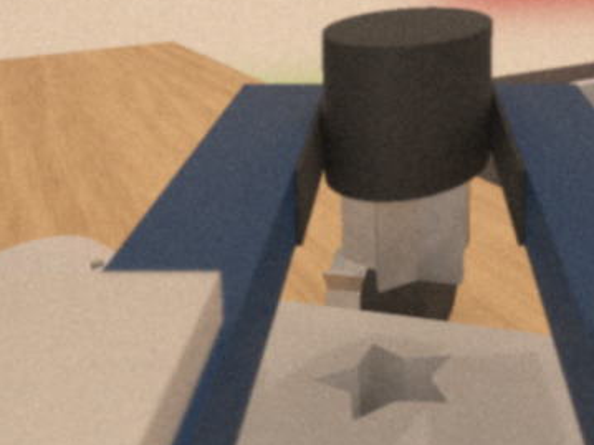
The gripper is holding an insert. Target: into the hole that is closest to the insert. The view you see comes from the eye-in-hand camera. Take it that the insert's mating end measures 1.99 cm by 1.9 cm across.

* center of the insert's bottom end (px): [410, 262]
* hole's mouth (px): [387, 378]
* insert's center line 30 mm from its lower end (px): [410, 68]
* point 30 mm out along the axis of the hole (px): [373, 171]
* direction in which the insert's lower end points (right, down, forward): [0.00, 0.98, 0.19]
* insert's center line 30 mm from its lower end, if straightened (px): [398, 65]
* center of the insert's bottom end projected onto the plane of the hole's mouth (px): [415, 344]

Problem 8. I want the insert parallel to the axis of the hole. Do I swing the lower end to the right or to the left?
right

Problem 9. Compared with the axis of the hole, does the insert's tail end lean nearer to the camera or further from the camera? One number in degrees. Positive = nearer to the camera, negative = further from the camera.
5

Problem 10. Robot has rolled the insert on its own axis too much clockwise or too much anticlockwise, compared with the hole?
clockwise

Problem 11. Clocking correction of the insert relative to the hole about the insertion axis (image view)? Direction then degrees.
CCW 3 deg

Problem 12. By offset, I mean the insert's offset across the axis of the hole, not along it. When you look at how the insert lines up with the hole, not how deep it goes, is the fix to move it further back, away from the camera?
No

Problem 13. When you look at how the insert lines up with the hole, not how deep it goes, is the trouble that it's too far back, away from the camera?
Yes
